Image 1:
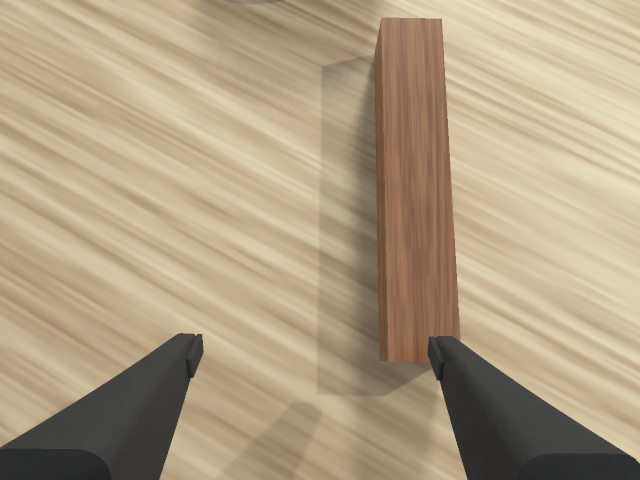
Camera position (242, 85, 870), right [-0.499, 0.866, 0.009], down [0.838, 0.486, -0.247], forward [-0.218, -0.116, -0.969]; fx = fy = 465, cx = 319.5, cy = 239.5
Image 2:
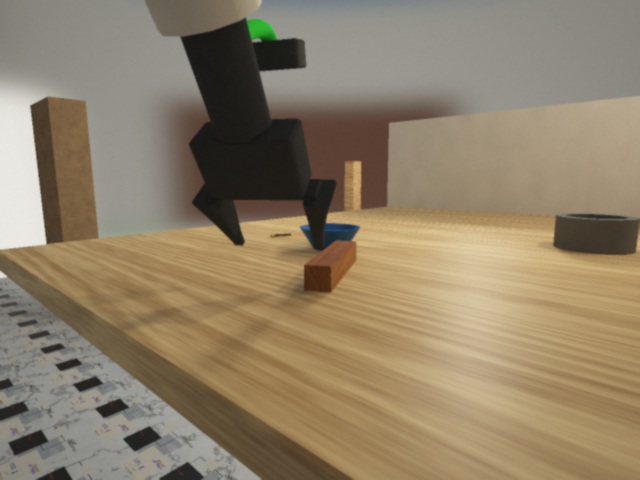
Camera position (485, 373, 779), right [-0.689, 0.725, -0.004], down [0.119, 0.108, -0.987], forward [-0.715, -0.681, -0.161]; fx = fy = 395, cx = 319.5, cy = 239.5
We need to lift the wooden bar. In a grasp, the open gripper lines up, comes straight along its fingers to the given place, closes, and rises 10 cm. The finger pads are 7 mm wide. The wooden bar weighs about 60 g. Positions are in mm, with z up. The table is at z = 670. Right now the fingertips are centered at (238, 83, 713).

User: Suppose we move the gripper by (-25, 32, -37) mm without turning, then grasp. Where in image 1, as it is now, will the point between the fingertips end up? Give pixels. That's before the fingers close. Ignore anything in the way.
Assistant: (414, 332)

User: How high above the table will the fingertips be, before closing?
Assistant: 6 mm

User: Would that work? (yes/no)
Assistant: yes
